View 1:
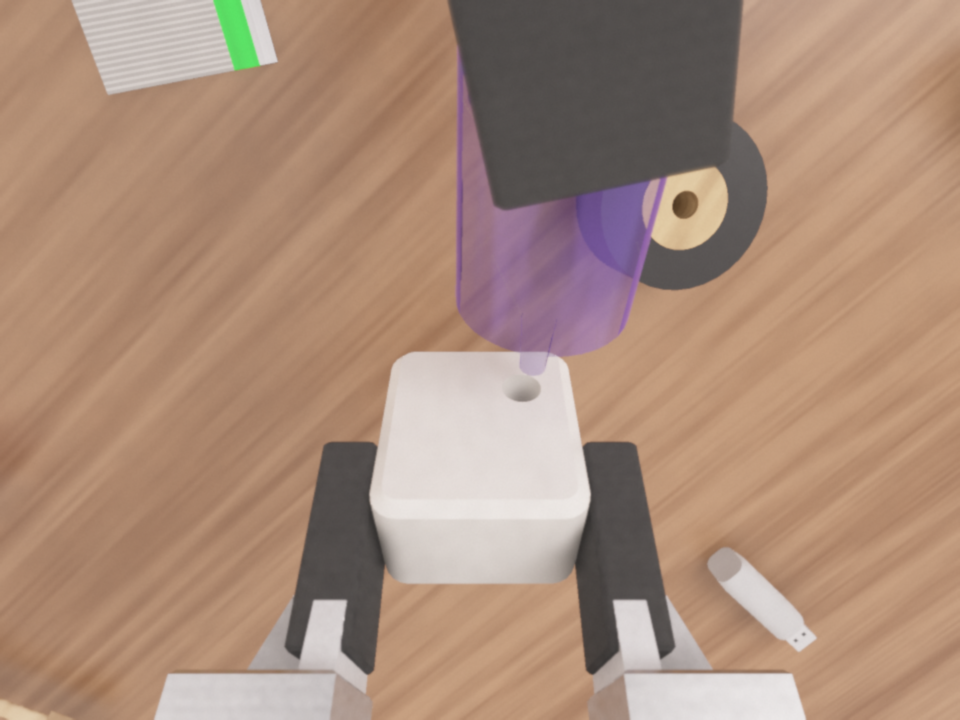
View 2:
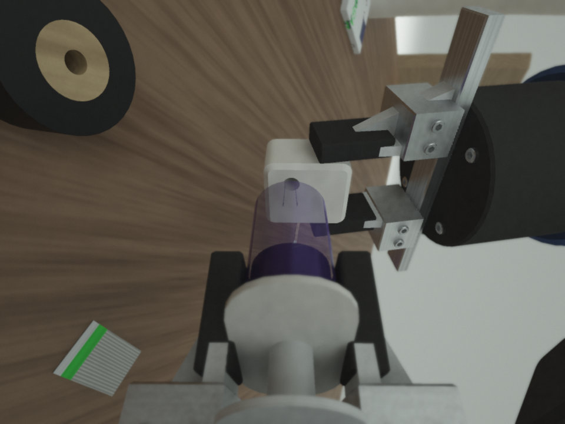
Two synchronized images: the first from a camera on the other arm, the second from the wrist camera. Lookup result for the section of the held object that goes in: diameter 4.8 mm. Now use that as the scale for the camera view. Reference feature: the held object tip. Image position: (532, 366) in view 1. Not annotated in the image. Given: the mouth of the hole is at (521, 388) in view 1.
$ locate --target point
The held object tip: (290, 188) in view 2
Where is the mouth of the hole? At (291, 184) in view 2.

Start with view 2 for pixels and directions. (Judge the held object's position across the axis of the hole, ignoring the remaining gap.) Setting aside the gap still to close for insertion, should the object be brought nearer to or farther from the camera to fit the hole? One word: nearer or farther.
farther
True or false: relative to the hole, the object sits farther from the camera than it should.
False
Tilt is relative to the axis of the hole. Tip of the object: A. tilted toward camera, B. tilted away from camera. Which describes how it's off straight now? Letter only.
B
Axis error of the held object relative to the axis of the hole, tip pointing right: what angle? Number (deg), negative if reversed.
-1
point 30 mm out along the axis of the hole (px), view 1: (534, 200)
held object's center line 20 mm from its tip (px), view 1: (548, 247)
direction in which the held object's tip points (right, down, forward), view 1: [-0.03, 0.73, 0.68]
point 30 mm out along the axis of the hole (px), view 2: (290, 246)
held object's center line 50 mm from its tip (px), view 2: (290, 315)
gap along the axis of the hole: 4.0 mm
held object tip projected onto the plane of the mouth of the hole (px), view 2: (290, 181)
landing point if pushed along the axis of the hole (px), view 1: (530, 386)
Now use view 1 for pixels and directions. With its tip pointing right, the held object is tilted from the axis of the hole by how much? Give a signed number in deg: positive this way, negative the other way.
-2
